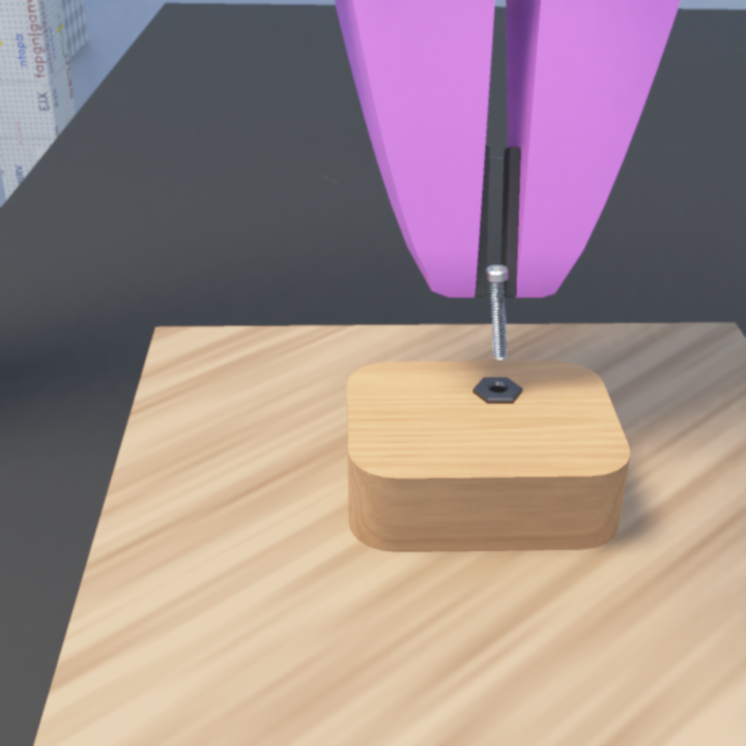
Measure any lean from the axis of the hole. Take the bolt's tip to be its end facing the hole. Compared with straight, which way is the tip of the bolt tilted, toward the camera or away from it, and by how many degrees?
Toward the camera, 3°
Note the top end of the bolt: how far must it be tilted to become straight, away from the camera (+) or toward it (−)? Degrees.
-3°
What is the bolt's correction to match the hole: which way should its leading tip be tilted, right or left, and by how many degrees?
Left, 6 degrees
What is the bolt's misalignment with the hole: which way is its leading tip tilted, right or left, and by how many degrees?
Right, 6 degrees
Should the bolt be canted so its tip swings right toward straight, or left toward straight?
Left
